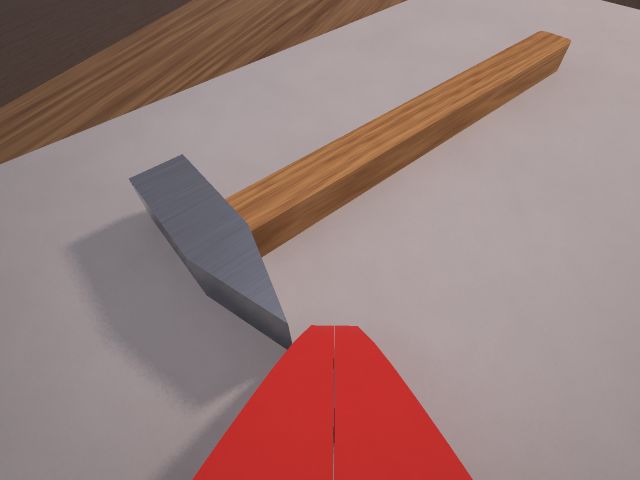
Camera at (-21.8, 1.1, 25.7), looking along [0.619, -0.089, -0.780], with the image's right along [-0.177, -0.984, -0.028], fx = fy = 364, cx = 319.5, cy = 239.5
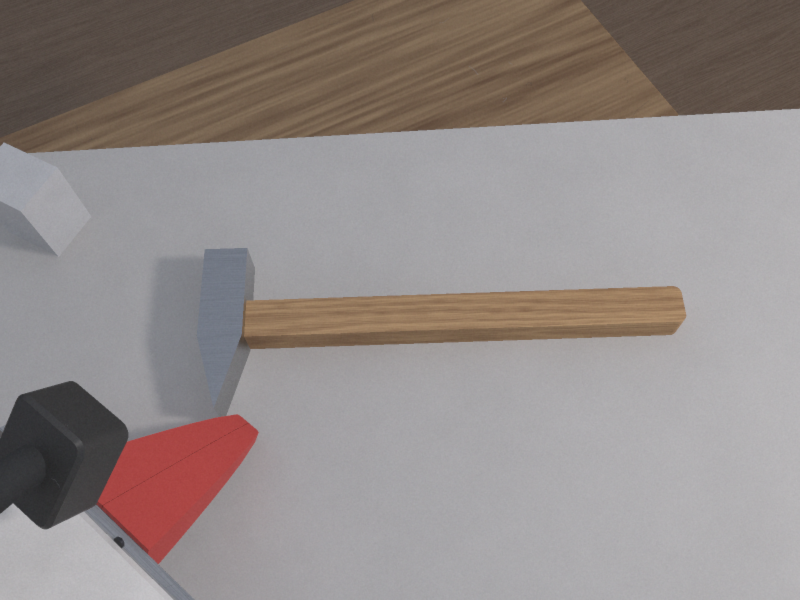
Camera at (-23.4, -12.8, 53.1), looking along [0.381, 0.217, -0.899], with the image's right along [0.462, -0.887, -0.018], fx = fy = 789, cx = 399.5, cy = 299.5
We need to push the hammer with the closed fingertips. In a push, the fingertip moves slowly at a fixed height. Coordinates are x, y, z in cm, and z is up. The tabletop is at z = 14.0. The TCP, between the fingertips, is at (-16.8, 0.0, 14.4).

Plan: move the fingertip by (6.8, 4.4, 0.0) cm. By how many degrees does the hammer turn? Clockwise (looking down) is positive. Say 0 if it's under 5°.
43
